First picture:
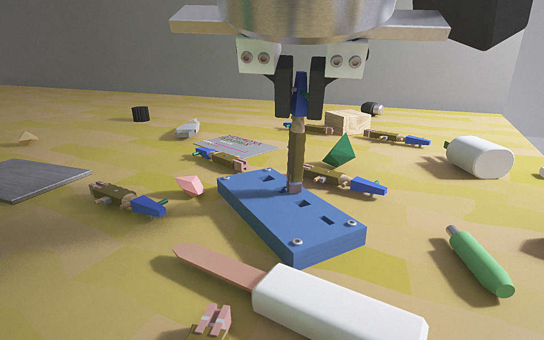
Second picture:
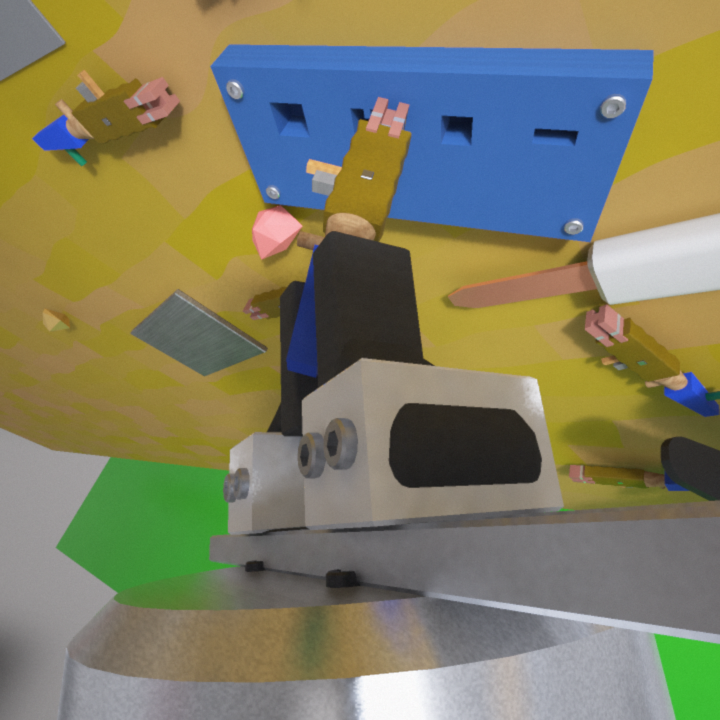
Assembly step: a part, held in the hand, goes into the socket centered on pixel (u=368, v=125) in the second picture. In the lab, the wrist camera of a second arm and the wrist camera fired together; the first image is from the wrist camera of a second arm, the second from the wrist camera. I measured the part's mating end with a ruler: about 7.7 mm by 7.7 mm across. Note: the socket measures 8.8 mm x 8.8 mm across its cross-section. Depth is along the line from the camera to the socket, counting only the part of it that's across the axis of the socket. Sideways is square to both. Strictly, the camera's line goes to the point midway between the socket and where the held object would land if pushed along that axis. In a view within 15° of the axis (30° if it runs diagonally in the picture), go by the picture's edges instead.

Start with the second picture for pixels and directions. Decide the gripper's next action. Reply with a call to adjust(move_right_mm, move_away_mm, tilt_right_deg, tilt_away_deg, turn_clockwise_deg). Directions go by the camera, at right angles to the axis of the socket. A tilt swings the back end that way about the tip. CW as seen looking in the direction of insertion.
adjust(-3.9, 7.0, -4, 2, -14)
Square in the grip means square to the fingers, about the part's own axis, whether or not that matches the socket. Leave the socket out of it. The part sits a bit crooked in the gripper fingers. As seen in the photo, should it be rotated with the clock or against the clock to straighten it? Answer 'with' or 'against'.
with
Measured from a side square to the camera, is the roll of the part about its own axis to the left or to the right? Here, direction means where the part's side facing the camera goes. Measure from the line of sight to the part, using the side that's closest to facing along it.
Left
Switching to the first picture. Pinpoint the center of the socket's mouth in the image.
[282, 189]
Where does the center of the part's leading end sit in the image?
[293, 190]
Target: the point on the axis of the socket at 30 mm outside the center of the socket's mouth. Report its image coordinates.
[282, 145]
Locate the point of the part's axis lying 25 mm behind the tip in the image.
[296, 154]
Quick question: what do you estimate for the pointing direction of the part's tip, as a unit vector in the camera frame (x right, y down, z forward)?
[-0.03, 0.91, 0.41]
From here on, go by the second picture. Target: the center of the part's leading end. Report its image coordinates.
[391, 114]
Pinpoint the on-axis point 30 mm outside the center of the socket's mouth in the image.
[328, 204]
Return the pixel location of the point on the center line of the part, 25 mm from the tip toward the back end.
[368, 181]
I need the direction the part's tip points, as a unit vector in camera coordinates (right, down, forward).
[0.24, -0.84, 0.49]
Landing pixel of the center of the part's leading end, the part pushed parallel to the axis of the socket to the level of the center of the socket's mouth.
[393, 112]
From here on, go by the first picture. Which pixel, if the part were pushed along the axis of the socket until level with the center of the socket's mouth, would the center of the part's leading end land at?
[293, 192]
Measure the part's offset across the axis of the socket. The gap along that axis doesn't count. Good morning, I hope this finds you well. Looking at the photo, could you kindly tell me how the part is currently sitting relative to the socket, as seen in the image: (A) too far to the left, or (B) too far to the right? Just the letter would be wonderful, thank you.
B
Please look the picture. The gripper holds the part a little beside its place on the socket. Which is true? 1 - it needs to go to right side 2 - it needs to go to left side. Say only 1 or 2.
2
